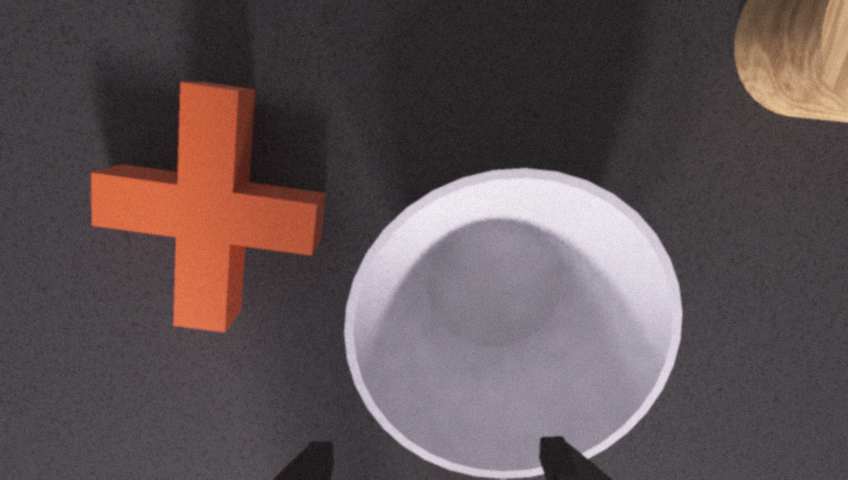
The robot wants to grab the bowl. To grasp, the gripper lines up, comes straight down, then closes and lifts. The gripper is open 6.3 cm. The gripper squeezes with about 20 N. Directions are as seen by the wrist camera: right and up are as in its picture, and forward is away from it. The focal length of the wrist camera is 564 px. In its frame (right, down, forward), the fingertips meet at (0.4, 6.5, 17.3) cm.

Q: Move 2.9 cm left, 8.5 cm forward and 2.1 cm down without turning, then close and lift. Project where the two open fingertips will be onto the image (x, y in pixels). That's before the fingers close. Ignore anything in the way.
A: (300, 428) and (438, 425)

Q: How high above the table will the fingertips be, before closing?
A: 3.4 cm

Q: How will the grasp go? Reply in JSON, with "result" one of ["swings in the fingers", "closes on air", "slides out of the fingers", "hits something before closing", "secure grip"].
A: {"result": "hits something before closing"}

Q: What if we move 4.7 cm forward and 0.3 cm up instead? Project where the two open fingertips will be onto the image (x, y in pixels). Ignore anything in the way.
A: (353, 399) and (515, 396)

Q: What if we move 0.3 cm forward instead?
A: (335, 449) and (537, 444)
